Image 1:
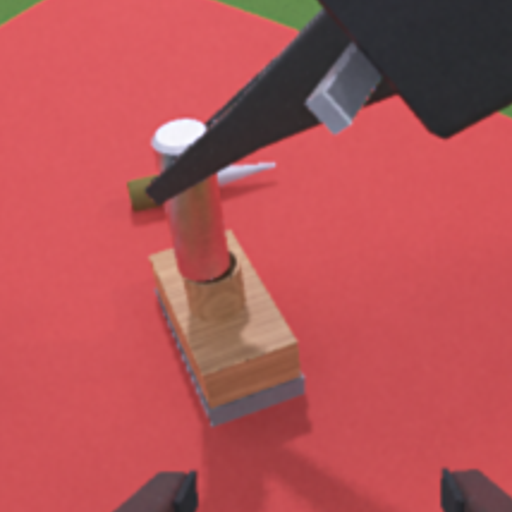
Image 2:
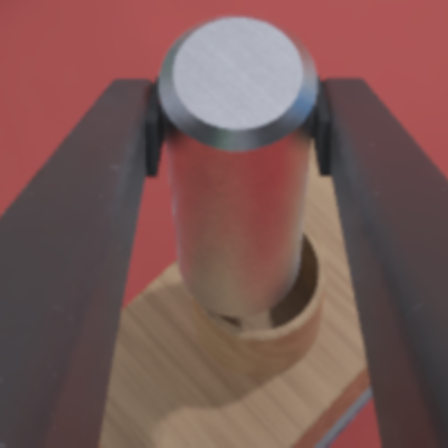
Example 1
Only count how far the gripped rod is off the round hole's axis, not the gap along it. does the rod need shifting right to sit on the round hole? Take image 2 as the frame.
yes

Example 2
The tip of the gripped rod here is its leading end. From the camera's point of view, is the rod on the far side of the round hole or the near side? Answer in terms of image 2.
The far side
